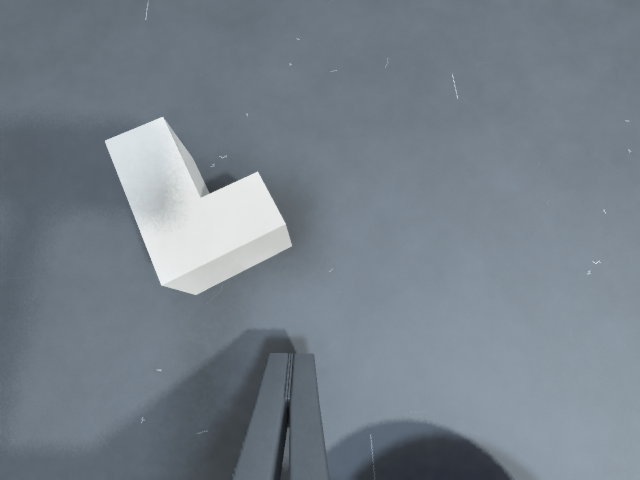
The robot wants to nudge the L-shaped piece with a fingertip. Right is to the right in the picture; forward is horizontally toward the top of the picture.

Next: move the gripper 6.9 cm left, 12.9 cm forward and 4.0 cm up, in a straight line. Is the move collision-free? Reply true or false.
false

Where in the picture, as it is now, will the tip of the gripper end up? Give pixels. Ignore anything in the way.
(123, 40)

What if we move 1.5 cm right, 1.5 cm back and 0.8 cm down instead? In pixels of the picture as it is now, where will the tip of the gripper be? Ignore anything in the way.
(327, 403)
